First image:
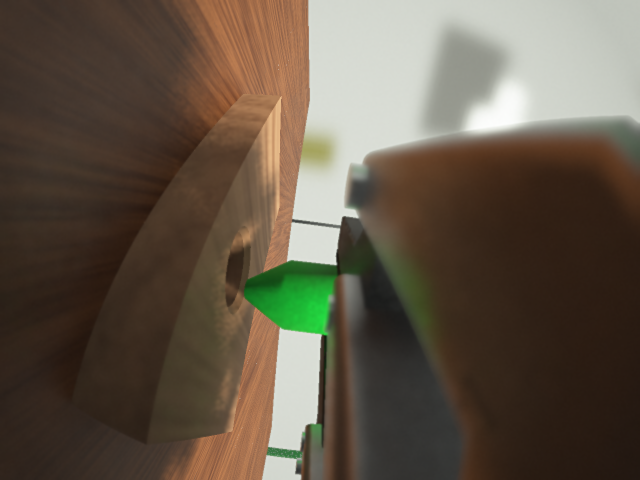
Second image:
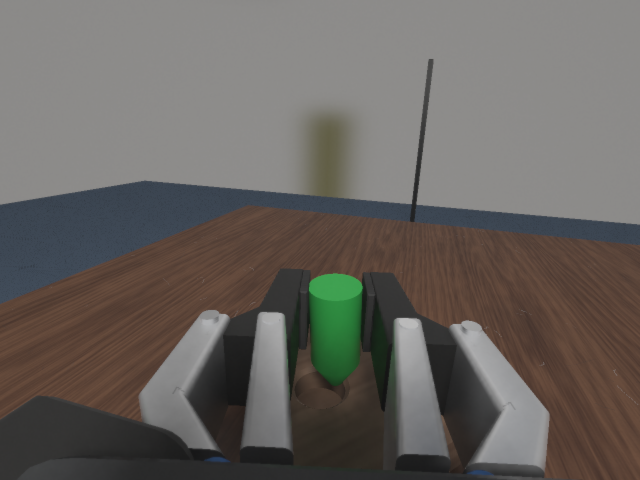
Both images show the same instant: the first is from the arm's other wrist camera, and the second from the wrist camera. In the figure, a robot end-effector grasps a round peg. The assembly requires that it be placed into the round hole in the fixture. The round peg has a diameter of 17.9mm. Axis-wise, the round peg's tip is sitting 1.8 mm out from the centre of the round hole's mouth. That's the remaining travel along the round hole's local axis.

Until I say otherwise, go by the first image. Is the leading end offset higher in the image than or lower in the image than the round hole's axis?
Lower
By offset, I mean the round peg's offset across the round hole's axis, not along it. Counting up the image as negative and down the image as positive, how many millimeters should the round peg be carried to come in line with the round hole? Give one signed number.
-4 mm
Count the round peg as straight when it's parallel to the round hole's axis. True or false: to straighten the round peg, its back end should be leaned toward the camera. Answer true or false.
false
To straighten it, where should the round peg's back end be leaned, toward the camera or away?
It should be leaned away from the camera.
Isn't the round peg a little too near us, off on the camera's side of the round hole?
No
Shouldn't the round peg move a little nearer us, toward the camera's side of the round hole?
Yes
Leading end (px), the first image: [247, 289]
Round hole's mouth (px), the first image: [239, 270]
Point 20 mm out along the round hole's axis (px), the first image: [319, 281]
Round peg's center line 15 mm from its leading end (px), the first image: [303, 296]
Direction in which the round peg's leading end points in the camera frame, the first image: [-0.99, -0.11, 0.04]
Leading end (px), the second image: [335, 380]
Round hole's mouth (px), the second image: [320, 385]
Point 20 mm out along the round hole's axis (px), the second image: [321, 339]
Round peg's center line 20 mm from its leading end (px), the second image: [335, 336]
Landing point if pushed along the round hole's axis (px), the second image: [335, 384]
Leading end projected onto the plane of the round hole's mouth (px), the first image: [240, 288]
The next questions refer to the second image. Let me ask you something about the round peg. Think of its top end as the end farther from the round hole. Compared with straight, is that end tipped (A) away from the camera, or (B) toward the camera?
B
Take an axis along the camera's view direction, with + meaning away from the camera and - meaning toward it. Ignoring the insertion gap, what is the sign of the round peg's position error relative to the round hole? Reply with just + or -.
+
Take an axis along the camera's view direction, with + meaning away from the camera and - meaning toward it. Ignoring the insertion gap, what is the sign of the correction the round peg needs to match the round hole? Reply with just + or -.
-
